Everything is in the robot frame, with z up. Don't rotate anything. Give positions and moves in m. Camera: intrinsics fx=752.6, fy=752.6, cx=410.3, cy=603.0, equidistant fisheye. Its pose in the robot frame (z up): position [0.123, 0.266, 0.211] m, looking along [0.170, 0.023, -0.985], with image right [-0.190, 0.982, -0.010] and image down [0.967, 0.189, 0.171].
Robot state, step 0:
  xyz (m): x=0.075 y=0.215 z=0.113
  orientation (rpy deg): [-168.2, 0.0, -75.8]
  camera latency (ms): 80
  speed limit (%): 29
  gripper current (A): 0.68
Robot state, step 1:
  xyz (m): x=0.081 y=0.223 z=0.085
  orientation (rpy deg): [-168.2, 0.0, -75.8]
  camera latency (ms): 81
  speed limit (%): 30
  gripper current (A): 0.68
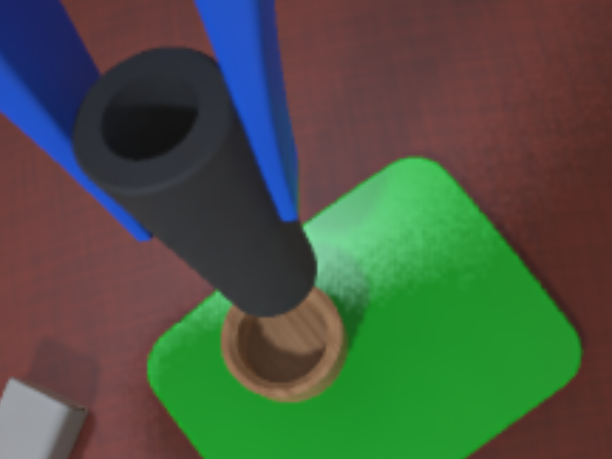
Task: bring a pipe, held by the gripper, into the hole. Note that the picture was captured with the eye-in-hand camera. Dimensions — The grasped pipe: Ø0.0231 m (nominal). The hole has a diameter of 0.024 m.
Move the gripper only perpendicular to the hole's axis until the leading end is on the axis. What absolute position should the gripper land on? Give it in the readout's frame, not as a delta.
x=0.094 y=0.225 z=0.085

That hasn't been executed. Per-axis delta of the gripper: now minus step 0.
x=0.006 y=0.008 z=-0.028

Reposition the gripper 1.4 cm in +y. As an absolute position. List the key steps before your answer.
Now at x=0.081 y=0.223 z=0.085
Move by x=0.000 y=0.014 z=0.000
x: 0.081 + 0.000 = 0.081
y: 0.223 + 0.014 = 0.237
z: 0.085 + 0.000 = 0.085
Answer: x=0.081 y=0.237 z=0.085
